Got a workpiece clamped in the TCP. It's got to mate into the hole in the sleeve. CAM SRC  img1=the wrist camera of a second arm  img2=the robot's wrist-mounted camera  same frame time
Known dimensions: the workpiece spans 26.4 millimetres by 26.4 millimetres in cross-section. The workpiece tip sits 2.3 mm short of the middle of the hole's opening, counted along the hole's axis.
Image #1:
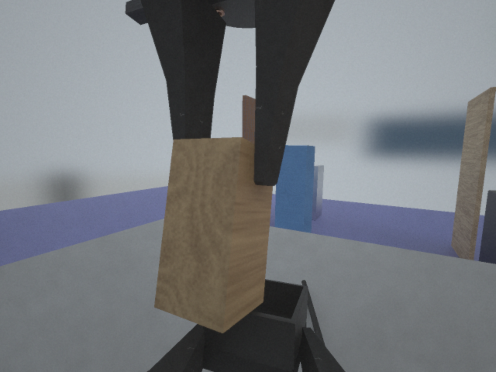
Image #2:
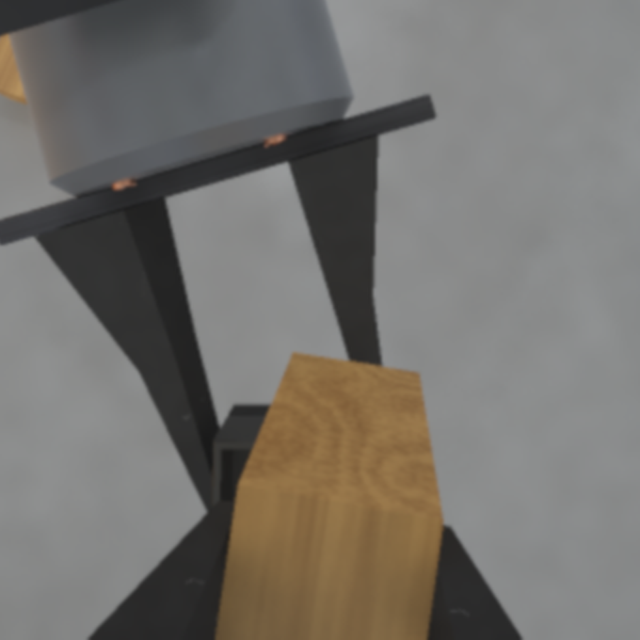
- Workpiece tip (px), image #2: (346, 425)
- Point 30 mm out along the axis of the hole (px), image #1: (265, 219)
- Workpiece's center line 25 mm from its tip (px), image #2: (339, 487)
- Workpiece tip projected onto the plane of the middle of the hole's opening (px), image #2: (346, 421)
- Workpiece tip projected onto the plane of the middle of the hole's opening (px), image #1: (212, 311)
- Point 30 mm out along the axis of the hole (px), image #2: (272, 618)

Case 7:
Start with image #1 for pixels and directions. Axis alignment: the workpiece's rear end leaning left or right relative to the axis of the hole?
Right

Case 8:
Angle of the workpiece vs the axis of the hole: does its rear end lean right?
Yes

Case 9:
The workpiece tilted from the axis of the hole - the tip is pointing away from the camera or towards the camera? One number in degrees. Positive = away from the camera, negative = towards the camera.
-3

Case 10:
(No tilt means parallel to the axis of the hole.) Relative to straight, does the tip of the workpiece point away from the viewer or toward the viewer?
toward

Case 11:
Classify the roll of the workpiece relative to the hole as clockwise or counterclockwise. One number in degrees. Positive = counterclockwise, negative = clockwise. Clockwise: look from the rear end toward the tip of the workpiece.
-8

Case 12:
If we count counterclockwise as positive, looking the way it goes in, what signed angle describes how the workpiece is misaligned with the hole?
-8°

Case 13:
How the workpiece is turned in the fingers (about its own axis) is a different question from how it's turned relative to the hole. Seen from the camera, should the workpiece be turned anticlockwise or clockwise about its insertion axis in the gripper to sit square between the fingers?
Anticlockwise

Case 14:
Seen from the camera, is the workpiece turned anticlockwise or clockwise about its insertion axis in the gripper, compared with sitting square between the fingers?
Clockwise
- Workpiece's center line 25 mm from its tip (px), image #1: (219, 231)
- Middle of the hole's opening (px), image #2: (291, 525)

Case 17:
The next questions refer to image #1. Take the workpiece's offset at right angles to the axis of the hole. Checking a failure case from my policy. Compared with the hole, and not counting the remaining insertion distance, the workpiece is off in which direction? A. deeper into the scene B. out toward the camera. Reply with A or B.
B

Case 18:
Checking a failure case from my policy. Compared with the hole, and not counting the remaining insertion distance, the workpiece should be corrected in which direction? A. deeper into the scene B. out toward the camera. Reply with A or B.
A
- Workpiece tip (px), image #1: (212, 304)
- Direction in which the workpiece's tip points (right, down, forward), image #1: [-0.09, 0.99, -0.07]
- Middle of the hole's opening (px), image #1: (261, 293)
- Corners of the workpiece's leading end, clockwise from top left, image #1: (154, 307), (205, 285), (263, 302), (222, 333)

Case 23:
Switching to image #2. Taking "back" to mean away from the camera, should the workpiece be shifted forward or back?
back

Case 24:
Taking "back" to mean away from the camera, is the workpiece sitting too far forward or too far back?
too far forward
